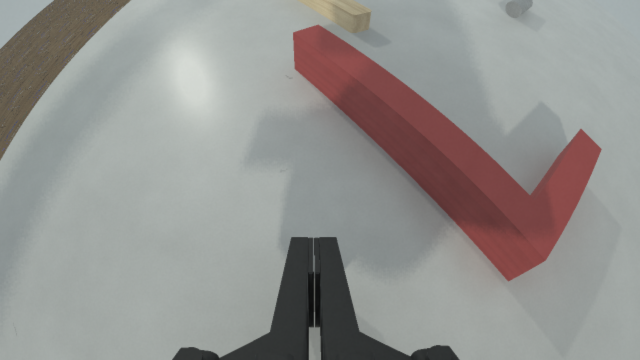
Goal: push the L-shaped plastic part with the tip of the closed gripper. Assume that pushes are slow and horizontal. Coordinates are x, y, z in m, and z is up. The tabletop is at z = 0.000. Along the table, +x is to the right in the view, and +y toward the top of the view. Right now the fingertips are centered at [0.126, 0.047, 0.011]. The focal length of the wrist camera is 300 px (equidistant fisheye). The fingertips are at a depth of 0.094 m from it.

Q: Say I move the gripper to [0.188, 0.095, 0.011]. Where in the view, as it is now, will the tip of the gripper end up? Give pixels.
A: [458, 152]

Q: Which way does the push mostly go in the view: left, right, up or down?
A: right

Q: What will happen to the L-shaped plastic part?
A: It slides along with almost no turn.
